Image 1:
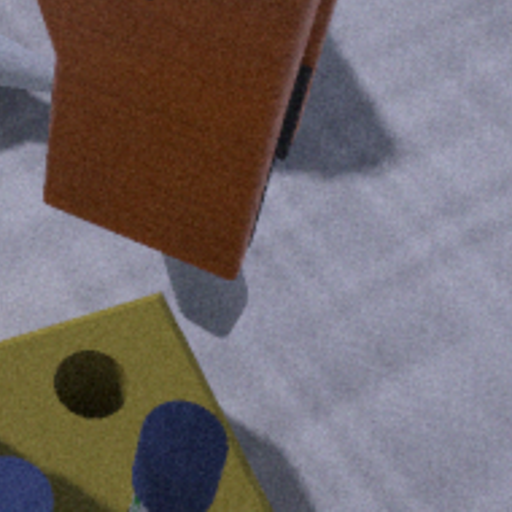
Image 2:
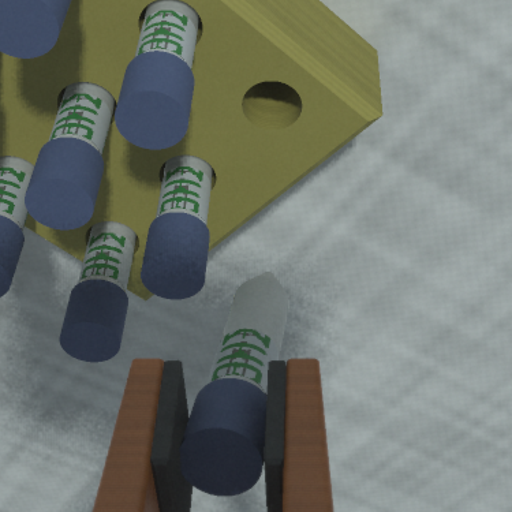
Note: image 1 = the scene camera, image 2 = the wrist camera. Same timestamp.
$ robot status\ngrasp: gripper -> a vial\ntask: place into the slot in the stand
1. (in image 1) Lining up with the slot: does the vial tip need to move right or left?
Left
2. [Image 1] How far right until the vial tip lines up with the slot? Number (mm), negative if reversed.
-14.8
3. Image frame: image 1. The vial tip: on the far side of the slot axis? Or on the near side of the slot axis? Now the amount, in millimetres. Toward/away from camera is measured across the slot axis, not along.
2.8 mm to the near side
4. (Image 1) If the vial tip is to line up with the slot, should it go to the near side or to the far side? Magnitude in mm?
2.8 mm to the far side
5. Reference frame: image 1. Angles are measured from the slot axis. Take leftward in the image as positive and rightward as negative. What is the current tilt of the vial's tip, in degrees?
-16.3°
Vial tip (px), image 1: [222, 330]
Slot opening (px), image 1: [91, 384]
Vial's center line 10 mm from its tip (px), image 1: [209, 285]
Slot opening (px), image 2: [272, 105]
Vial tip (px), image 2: [268, 277]
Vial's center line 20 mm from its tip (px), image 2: [250, 347]
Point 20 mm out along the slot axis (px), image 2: [267, 181]
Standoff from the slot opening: 26.0 mm
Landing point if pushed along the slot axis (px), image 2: [273, 174]
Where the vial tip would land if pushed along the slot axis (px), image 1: [195, 431]
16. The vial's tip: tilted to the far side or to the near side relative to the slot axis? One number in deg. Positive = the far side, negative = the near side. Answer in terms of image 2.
15.3
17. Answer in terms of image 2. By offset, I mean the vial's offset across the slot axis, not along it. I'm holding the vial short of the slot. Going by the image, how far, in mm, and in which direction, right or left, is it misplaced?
0.8 mm, right
